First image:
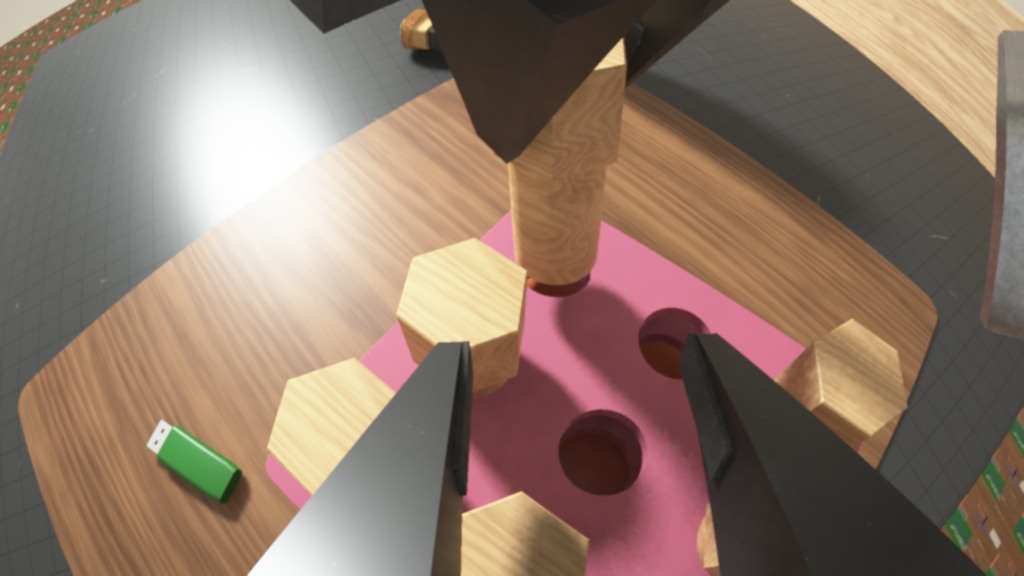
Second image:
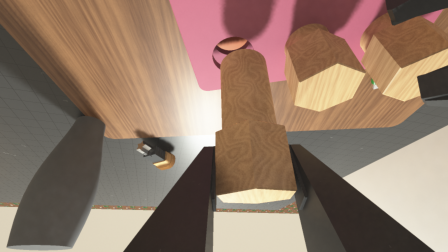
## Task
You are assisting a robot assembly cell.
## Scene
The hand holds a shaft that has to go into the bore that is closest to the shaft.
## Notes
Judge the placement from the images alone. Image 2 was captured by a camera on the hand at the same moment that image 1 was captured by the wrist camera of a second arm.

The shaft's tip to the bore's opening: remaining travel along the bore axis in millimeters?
12.9 mm

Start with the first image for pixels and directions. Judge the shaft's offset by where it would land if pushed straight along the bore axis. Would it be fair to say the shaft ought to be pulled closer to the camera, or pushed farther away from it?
pushed

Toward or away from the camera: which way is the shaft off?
Toward the camera

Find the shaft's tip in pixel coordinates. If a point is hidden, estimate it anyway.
[556, 256]

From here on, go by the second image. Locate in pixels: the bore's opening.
[233, 56]

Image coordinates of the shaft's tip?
[242, 64]

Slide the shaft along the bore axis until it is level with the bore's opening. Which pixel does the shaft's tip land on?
[240, 51]

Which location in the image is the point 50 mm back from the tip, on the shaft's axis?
[250, 141]

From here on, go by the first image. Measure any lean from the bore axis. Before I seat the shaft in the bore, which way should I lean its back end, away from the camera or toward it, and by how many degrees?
Toward the camera, by 4 degrees.

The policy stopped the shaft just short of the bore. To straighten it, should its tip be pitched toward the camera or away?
Its tip should be pitched away from the camera.

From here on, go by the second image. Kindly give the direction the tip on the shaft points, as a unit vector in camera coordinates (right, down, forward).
[-0.03, -0.88, 0.48]

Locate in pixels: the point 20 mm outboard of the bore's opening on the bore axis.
[235, 77]

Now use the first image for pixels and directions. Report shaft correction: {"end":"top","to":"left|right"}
{"end":"top","to":"right"}

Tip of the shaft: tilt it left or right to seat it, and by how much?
Left by 4°

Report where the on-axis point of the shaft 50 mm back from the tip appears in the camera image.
[557, 130]

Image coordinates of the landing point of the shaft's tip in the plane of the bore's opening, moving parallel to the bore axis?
[553, 278]

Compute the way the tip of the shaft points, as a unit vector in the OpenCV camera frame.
[0.05, 0.60, 0.80]

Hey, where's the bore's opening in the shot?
[555, 264]

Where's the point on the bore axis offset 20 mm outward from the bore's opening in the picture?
[559, 229]
